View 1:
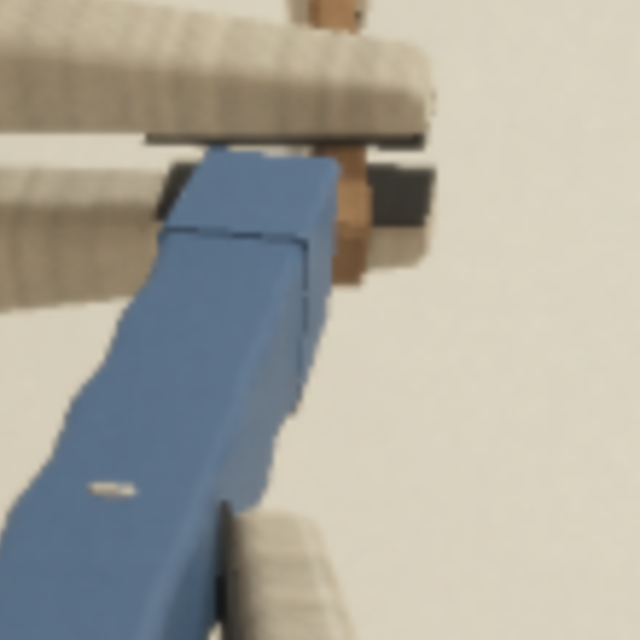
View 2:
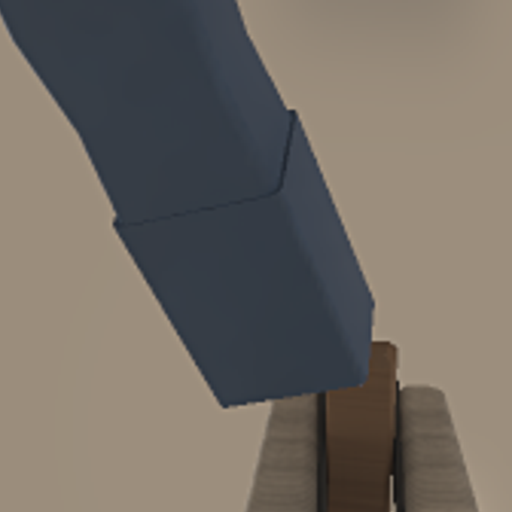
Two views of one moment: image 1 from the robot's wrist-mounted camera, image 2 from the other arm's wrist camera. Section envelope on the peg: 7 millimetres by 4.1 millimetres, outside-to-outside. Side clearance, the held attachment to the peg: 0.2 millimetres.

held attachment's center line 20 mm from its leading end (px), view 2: (214, 184)
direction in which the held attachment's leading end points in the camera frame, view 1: [0.17, -0.47, 0.87]
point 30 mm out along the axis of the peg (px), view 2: (366, 54)
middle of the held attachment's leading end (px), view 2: (299, 354)
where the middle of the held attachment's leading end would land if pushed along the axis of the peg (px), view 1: (266, 210)
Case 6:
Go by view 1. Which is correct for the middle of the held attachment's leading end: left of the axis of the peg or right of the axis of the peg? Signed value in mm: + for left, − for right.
6.5
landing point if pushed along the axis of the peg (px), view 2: (300, 385)
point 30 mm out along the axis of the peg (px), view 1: (357, 493)
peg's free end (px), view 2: (361, 346)
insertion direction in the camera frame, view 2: [-0.03, 0.76, 0.65]
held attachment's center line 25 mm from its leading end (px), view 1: (222, 338)
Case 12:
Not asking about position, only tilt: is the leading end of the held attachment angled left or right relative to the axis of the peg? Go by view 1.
right
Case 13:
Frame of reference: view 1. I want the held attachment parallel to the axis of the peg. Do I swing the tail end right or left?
right
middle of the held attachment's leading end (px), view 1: (267, 235)
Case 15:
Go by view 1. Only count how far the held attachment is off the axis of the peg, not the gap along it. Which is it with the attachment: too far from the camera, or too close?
Too close to the camera, 5.8 mm.
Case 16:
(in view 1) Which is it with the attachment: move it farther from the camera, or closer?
Move it farther from the camera, 5.8 mm.
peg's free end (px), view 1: (344, 261)
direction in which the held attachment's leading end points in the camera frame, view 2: [0.28, 0.64, 0.71]
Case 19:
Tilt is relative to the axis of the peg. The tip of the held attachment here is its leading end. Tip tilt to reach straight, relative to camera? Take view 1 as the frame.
18° toward the camera.
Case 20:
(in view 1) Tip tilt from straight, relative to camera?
18° away from the camera.
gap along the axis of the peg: 3.7 mm
